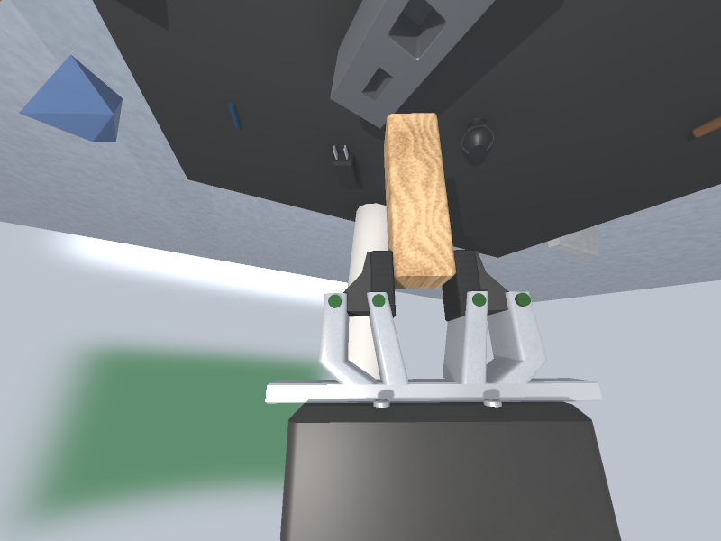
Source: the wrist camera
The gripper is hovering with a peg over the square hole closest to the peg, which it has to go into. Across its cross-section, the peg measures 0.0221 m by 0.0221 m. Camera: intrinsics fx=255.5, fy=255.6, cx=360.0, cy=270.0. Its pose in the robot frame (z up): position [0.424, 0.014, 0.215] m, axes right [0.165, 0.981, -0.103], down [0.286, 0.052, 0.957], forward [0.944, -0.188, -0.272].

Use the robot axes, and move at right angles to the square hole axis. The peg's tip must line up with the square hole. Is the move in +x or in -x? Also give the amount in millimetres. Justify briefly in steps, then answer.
Move right ≈ 0.9 mm, along [0.03, 1.00, 0.00]
Move away from the camera ≈ -1.3 mm, along [1.00, -0.03, 0.00]
x: 0.9 × 0.03 + -1.3 × 1.0 = -1.3 mm
Answer: -x, 1.3 mm

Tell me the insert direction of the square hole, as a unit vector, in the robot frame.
[0.00, 0.00, -1.00]

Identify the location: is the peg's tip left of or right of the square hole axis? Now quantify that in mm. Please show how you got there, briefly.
Tip at [408, 131], square hole at [416, 29]
Gap along the axis ≈ 67.1 mm
Pushed straight in, it lands at [414, 32]
Its miss has a component of 1.8 px left
Scale that way ≈ 1.87 px/mm
Offset = 1.8 / 1.87 = 1.0 mm
Answer: left, 1.0 mm

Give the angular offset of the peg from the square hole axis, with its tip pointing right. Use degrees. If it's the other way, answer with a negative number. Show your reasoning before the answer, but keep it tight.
Tip at [408, 131]
50 mm back along its center line: [415, 226]
If it were straight, that would be at [402, 227]
The difference has a component of 13.5 px right
At about 2.41 px/mm, that's 13.5 / 2.41 = 5.6 mm
Its tail end leans asin(5.6 / 50) = 6° that way, so its tip points left
Answer: -6

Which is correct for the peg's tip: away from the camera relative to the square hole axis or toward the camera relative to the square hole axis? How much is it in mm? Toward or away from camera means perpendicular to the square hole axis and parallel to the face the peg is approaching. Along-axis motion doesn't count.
away, 1.3 mm

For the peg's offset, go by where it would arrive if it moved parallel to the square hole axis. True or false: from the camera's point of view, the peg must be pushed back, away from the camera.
False

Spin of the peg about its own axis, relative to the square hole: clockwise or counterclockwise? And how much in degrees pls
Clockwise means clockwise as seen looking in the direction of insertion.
counterclockwise, 32°

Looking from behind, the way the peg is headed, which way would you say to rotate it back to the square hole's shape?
Clockwise.

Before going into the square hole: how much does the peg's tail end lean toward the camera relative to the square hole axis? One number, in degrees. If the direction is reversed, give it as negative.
1

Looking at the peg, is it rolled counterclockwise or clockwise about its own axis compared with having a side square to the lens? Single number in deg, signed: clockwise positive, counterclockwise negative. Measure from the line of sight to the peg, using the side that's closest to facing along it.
13

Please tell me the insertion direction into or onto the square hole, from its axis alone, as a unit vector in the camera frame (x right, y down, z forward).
[0.10, -0.96, 0.27]

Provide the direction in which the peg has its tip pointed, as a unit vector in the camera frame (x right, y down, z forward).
[-0.01, -0.96, 0.30]
